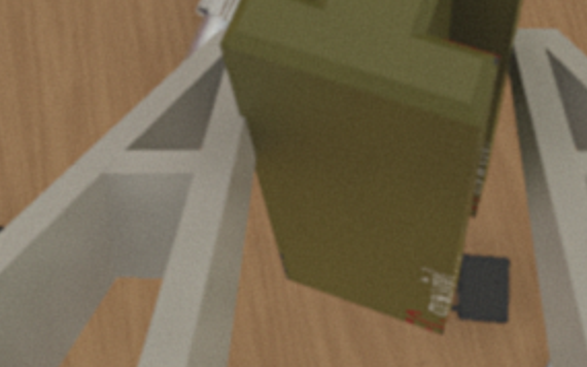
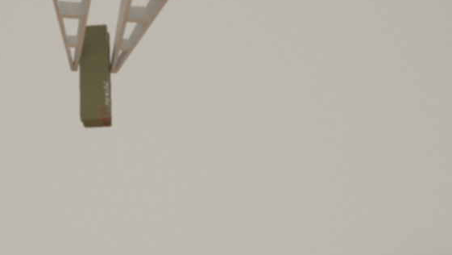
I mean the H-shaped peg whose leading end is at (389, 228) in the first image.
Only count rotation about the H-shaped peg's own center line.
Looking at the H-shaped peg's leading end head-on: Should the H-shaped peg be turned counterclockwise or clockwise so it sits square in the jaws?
clockwise
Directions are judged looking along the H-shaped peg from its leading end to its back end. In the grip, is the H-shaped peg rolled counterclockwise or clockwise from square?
counterclockwise
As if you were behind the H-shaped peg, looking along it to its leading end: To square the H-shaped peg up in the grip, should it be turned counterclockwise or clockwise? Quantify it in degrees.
counterclockwise, 18 degrees
